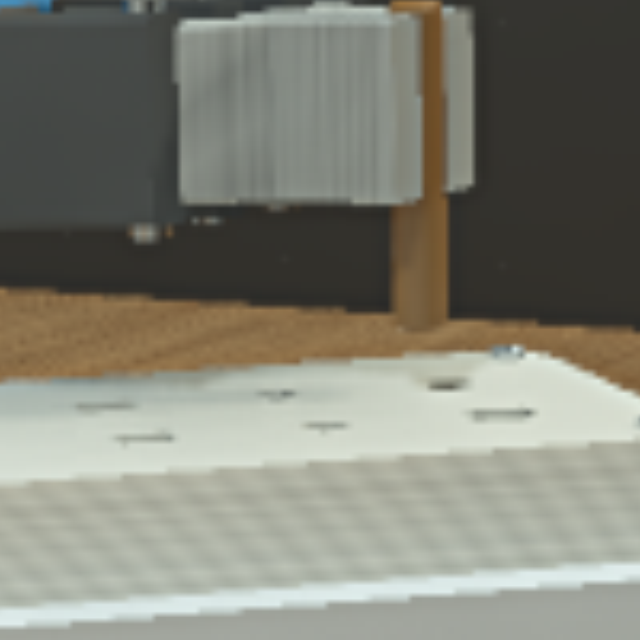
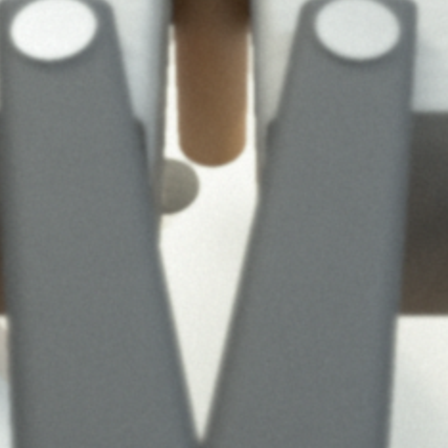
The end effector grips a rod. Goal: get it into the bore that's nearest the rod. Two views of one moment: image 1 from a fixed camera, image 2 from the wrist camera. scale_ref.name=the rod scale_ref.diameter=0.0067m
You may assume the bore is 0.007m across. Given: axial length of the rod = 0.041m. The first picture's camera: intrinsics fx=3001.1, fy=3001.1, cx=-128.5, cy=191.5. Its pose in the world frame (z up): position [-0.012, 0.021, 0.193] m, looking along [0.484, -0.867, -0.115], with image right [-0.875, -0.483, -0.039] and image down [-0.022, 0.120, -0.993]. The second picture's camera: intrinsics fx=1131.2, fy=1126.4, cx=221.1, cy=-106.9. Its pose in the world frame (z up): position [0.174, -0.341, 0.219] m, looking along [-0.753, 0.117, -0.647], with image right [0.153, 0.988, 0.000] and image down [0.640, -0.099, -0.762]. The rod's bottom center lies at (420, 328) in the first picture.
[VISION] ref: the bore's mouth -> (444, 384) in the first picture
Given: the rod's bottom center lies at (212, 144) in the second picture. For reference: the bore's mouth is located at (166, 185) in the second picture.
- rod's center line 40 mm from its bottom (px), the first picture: (414, 5)
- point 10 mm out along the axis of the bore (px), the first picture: (443, 305)
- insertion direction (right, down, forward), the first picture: [0.04, 0.99, 0.12]
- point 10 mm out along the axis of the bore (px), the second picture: (163, 123)
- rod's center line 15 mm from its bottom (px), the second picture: (211, 37)
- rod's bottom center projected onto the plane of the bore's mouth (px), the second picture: (212, 191)
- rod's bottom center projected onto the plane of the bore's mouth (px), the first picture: (422, 390)
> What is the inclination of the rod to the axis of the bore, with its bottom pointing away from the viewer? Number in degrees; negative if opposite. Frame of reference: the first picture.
0.0
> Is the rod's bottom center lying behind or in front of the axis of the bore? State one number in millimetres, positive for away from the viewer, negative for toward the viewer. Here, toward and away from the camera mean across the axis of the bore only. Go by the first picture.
-3.8
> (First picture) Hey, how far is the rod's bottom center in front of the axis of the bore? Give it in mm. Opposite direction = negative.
3.8
